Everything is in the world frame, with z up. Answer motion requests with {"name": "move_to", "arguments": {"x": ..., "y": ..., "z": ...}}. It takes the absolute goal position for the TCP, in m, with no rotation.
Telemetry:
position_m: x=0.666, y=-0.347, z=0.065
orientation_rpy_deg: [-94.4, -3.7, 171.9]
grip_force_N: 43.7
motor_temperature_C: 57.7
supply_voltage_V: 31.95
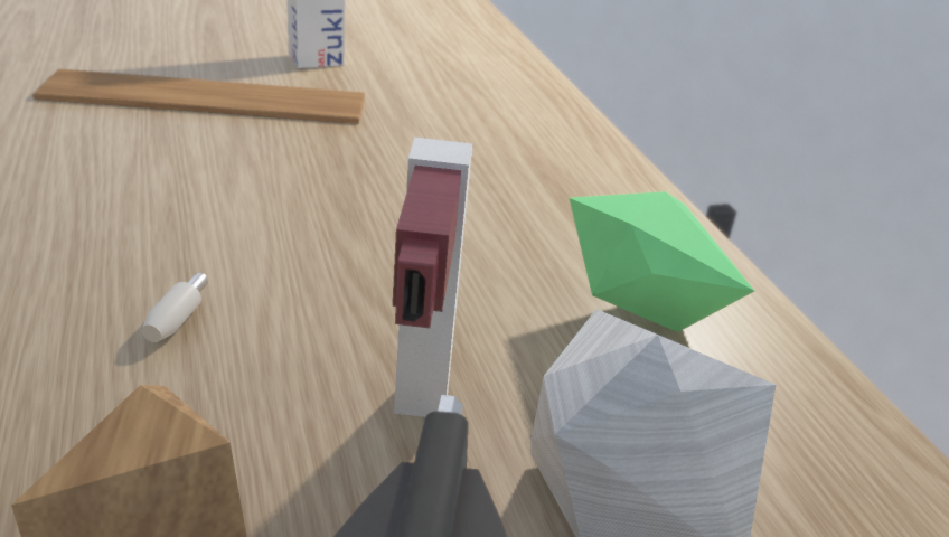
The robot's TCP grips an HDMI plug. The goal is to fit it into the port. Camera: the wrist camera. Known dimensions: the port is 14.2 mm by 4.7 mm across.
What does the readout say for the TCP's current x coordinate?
0.666
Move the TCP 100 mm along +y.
{"name": "move_to", "arguments": {"x": 0.666, "y": -0.247, "z": 0.065}}
